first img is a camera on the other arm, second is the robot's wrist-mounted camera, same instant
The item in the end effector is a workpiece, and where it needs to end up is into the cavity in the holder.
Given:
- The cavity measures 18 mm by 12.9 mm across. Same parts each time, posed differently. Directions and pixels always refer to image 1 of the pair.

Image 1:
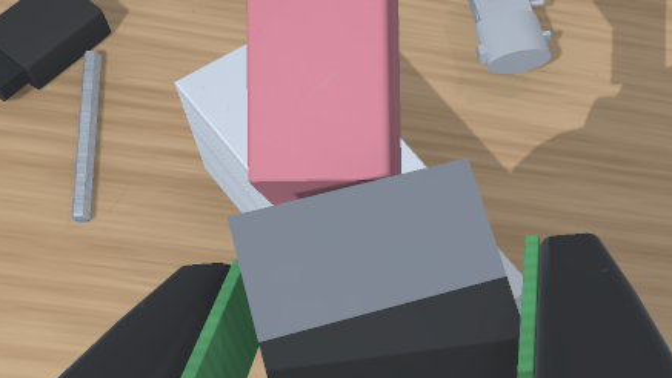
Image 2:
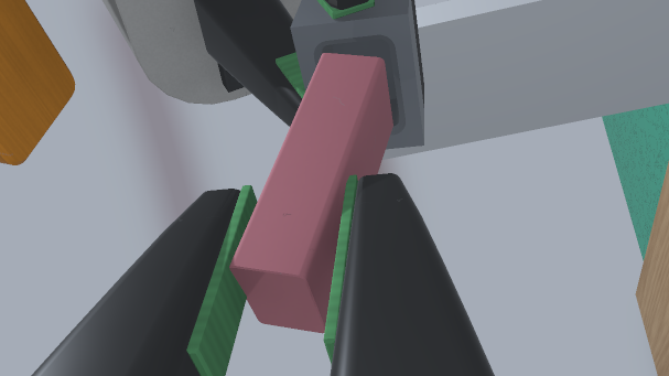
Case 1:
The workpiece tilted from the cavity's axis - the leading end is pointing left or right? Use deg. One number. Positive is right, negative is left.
-15

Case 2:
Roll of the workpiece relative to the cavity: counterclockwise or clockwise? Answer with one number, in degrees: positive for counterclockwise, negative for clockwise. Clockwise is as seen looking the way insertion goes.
-4
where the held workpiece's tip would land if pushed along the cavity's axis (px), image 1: [341, 238]

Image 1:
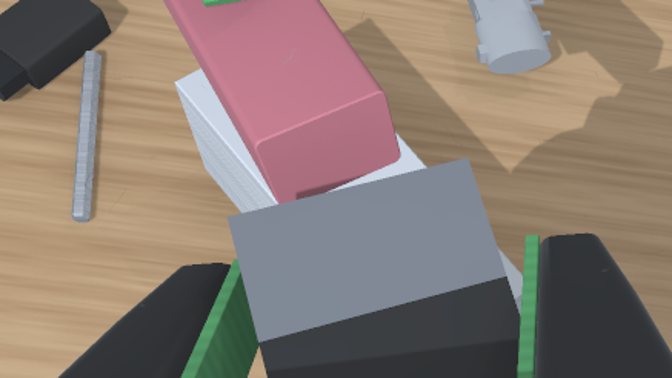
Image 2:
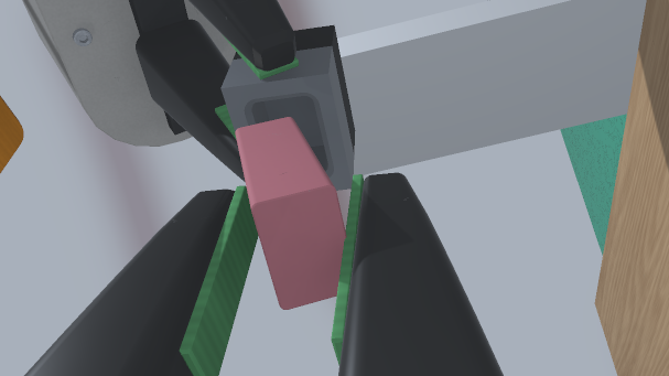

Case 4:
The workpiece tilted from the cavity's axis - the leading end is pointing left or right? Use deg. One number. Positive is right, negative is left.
12

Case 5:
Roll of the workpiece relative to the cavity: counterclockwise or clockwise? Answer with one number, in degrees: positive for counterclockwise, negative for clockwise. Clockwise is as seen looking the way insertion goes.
0
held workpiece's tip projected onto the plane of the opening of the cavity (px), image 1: [353, 225]

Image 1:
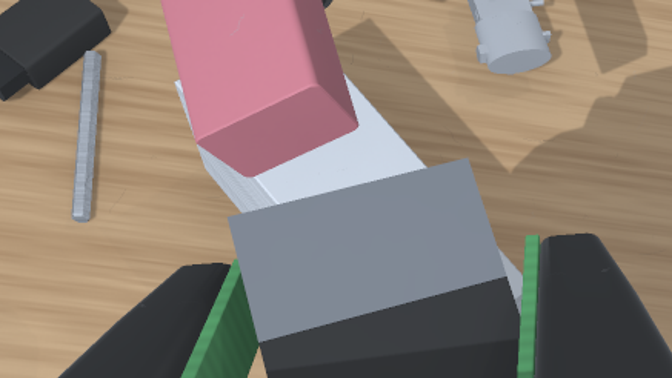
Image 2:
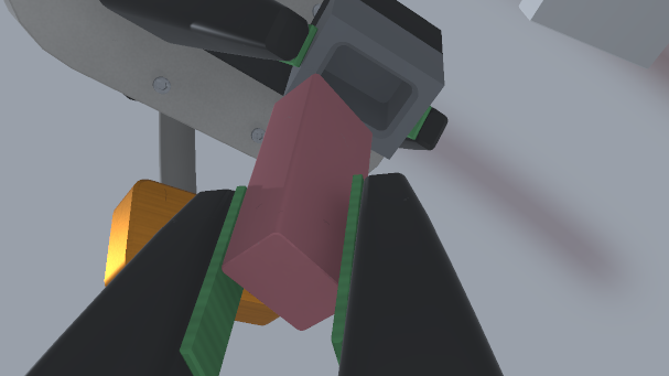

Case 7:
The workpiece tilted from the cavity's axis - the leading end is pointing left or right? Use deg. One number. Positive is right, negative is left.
0

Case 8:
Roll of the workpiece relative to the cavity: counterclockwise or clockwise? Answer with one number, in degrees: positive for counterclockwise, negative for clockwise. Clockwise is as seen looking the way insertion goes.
-20
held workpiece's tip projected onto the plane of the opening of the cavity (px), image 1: [307, 235]

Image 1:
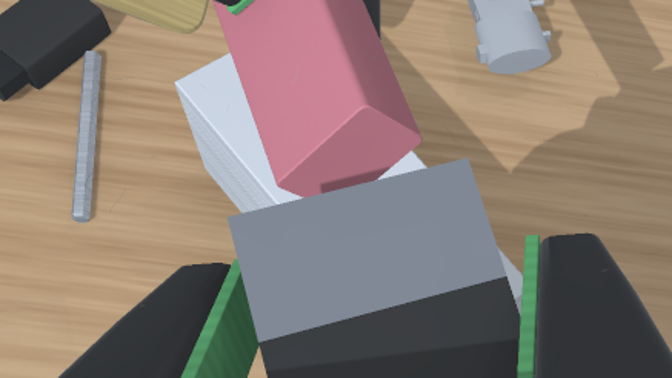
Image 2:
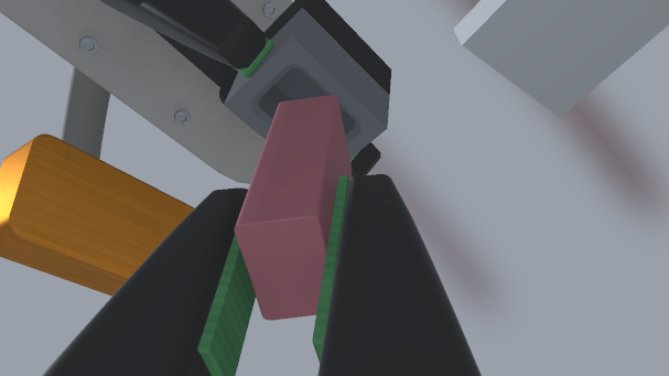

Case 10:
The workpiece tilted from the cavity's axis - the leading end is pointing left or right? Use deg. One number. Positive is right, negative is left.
4

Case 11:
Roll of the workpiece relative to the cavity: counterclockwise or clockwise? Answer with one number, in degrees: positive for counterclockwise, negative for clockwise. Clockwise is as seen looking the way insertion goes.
-35
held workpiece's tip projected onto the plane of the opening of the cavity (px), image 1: [374, 243]

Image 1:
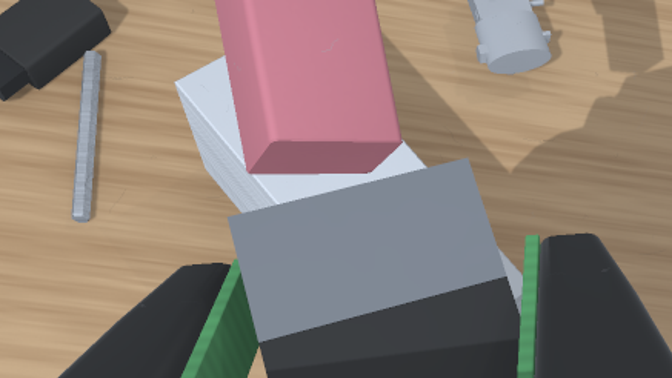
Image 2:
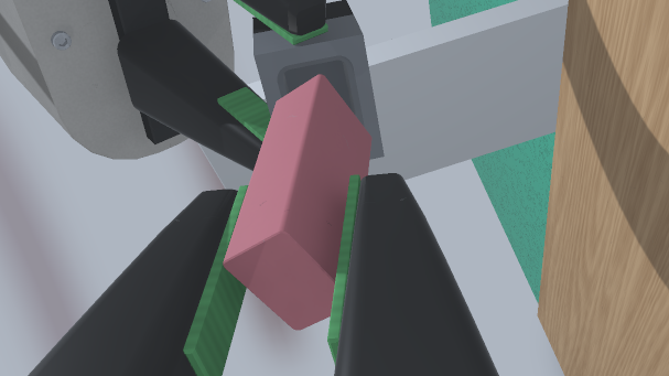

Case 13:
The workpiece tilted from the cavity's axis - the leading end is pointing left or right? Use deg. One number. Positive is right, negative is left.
-5

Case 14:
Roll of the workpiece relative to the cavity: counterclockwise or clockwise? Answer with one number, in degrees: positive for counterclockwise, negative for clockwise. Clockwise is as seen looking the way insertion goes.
26
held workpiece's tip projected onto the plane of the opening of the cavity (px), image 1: [346, 234]

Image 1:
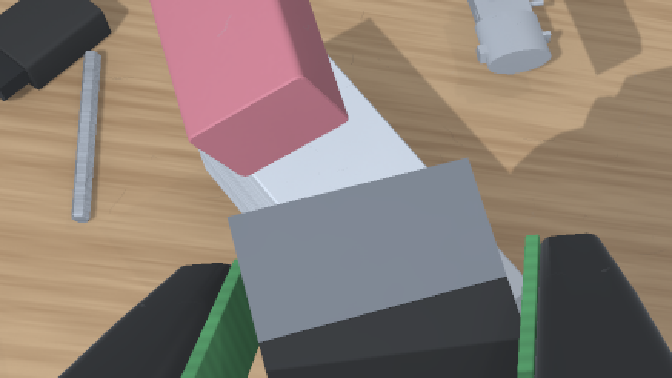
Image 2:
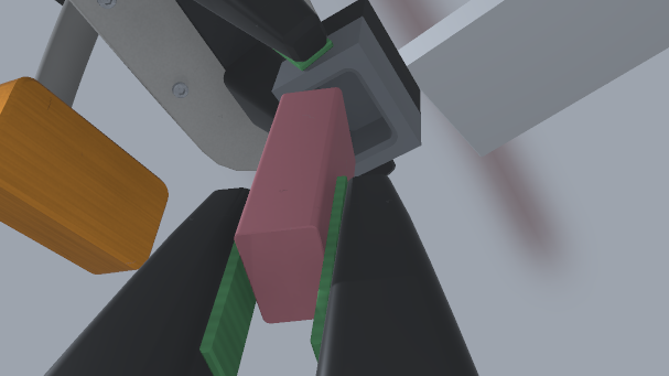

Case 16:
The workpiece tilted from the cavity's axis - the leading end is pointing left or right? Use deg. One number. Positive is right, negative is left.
2

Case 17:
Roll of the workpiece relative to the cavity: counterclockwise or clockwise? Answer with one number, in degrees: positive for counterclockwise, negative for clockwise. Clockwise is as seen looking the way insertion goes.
-22
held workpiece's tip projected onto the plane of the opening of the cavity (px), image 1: [302, 244]
